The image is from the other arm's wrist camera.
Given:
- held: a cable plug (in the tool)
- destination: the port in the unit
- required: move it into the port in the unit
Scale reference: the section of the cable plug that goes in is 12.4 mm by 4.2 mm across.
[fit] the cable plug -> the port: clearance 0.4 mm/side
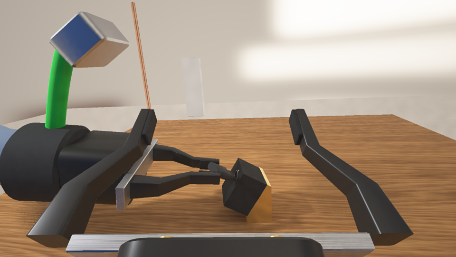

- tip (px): (232, 175)
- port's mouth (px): (236, 174)
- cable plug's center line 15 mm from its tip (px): (222, 172)
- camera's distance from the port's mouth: 24.8 cm
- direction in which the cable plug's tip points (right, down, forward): [0.64, 0.35, 0.68]
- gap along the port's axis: 5.2 mm
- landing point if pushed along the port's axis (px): (236, 177)

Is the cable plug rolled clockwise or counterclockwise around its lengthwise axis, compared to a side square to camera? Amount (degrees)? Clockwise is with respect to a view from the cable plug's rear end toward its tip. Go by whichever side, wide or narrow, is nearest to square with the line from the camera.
Hard to tell from this view: probably between 38.0° clockwise and 1.0° counterclockwise. A closer look or another angle would help.

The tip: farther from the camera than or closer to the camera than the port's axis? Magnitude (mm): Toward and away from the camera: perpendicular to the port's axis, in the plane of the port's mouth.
Unclear from this view: somewhere between 18.0 mm closer and 3.0 mm closer. I'd look again from closer, or from another side.

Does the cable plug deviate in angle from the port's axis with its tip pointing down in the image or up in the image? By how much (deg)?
3.9° up

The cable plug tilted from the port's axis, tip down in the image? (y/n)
no

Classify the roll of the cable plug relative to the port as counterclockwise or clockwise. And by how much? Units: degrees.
Hard to tell from this view: somewhere between 18.0° clockwise and 20.0° counterclockwise. A closer look or another angle would help.

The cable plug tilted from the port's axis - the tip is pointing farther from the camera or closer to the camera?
farther

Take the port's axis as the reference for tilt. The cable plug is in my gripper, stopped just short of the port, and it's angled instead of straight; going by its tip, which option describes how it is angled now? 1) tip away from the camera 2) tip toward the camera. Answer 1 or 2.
1
